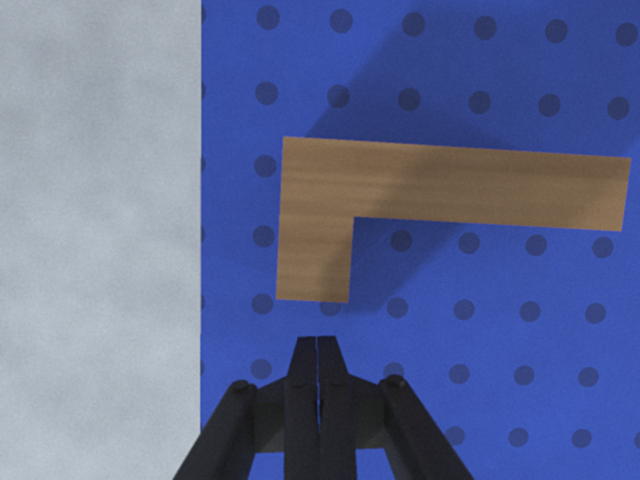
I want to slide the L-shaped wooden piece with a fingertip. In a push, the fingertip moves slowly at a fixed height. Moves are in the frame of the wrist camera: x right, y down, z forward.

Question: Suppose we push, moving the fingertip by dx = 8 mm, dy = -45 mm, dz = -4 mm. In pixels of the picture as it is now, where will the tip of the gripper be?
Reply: (338, 233)

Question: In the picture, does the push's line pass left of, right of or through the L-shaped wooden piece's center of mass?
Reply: Left of it

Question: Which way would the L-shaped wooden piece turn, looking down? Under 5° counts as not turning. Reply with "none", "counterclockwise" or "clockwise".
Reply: clockwise

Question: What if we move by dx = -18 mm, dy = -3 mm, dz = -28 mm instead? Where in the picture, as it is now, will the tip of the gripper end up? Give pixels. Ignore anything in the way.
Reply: (254, 372)
